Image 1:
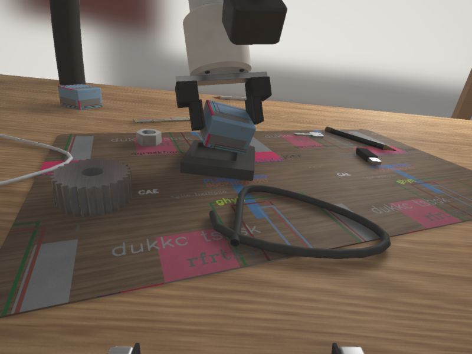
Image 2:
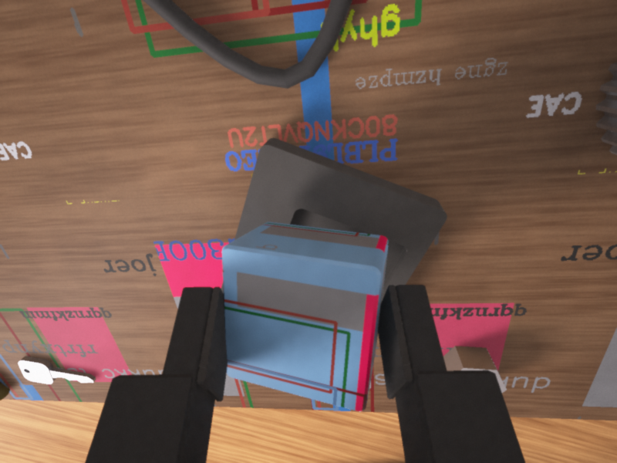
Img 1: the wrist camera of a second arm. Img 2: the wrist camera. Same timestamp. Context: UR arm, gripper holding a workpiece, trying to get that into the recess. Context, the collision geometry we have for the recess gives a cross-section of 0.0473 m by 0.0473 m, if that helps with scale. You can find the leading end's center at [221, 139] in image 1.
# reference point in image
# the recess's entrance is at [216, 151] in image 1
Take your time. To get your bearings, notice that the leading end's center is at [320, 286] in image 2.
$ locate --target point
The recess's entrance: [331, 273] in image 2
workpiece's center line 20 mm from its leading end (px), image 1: [227, 122]
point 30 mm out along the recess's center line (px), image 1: [218, 124]
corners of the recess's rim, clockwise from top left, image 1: [198, 142], [238, 146], [236, 161], [190, 156]
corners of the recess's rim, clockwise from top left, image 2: [296, 206], [410, 248], [360, 329], [263, 296]
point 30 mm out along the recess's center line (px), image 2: [328, 324]
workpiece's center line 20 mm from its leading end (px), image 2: [304, 312]
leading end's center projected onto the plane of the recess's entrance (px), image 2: [322, 264]
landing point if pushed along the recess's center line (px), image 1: [220, 152]
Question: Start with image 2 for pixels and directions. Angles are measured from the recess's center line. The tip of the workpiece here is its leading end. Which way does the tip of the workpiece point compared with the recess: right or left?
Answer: Right
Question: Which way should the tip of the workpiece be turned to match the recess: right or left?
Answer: Left
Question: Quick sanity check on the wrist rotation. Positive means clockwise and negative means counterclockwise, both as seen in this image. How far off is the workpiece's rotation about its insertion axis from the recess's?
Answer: -19°
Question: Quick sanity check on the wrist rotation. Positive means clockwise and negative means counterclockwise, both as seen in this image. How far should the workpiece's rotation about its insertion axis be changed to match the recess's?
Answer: 19°
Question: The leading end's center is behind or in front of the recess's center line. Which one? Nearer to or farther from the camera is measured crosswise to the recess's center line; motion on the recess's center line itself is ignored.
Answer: in front
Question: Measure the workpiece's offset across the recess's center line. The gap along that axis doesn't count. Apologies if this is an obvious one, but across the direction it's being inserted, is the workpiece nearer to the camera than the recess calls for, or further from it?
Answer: nearer
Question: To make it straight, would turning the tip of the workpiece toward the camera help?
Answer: Yes
